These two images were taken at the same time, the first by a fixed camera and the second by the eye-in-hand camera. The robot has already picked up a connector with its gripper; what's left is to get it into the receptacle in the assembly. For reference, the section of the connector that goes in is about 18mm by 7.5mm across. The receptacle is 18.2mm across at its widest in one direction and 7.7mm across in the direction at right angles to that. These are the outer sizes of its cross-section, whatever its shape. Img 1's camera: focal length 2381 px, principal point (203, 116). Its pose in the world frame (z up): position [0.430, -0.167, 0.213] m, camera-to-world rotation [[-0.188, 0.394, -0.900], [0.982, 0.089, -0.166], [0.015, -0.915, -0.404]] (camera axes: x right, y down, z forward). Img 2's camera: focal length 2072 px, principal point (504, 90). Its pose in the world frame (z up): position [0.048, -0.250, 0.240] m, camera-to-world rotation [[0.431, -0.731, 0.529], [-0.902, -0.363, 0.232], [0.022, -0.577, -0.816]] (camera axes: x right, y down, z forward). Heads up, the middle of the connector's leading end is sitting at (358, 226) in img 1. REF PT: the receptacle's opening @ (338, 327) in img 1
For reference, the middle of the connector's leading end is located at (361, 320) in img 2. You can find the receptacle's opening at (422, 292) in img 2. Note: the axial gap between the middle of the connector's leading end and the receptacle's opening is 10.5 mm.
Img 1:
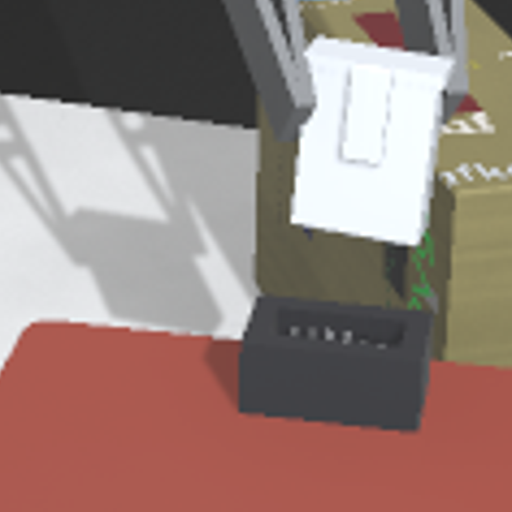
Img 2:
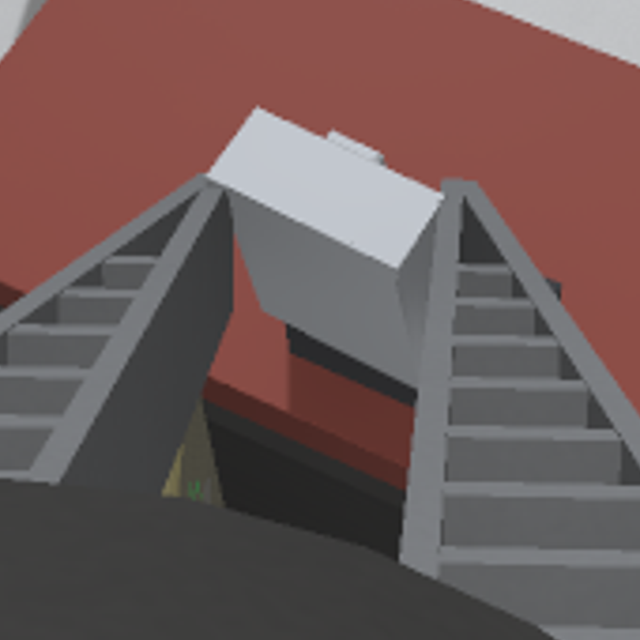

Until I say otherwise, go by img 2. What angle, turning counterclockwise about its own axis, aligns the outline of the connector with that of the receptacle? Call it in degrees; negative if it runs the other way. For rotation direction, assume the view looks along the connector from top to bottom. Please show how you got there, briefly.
Across its bottom, its midline runs from (340, 352) to (381, 290)
Matched to the receptacle, that would run from (343, 353) to (379, 289)
So it's rolled about 4° clockwise
Answer: 4
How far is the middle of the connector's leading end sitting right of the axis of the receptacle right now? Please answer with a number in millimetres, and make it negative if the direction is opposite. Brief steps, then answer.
Bottom at (361, 320), receptacle at (422, 292)
Gap along the axis ≈ 10.5 mm
Pushed straight in, it lands at (365, 371)
Its miss has a component of 61.1 px left
Scale that way ≈ 9.84 px/mm
Offset = 61.1 / 9.84 = 6.2 mm
Answer: -6.2
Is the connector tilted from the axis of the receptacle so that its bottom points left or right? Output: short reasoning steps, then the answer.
Bottom at (361, 320)
20 mm back along its center line: (333, 218)
If it were straight, that would be at (353, 210)
The difference has a component of 20.3 px left
At about 11.35 px/mm, that's 20.3 / 11.35 = 1.8 mm
Its top leans asin(1.8 / 20) = 5° that way, so its bottom points right
Answer: right
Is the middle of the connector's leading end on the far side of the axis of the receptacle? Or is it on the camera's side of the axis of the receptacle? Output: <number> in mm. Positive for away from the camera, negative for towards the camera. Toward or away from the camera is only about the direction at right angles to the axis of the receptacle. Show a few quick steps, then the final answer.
Img 2: bottom at (361, 320), receptacle at (422, 292)
Img 1: bottom at (358, 226), receptacle at (338, 327)
Let g be the gap along the axis, d the offset away from img 2's camera, and s the offset to the right in img 2
s ≈ -6.2 mm
In img 2 it looks -2.6 mm out along the axis: 0.5 g + 0.87 d + 0.03 s = -2.6
In img 1 it looks 14.3 mm out along the axis: 0.88 g - 0.44 d - 0.19 s = 14.3
Solving: g = 10.5 mm, d = -8.8 mm
Answer: -8.8
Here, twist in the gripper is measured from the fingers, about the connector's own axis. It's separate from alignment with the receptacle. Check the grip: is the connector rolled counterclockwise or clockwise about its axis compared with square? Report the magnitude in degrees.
29° clockwise
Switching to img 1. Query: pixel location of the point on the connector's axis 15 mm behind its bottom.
(371, 128)
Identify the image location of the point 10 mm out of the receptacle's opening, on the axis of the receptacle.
(340, 263)
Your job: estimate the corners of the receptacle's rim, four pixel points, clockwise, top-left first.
(277, 307), (406, 320), (400, 347), (268, 333)
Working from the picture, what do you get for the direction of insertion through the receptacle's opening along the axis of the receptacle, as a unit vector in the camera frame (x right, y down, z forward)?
[-0.01, 0.91, 0.40]
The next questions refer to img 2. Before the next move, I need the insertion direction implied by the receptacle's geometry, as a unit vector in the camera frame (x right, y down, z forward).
[-0.02, 0.58, 0.82]
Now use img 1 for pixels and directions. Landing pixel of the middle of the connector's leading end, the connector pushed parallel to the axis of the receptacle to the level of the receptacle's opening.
(355, 292)
